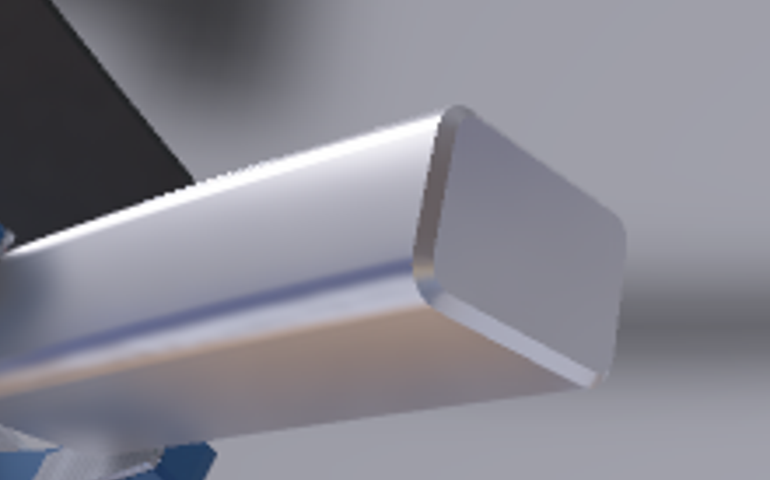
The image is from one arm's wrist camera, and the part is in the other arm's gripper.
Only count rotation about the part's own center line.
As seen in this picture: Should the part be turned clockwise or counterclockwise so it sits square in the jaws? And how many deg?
Clockwise, 24°

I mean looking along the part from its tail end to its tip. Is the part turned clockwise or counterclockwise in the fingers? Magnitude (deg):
Clockwise, 24°

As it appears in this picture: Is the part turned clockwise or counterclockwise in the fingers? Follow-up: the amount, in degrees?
Counterclockwise, 24°
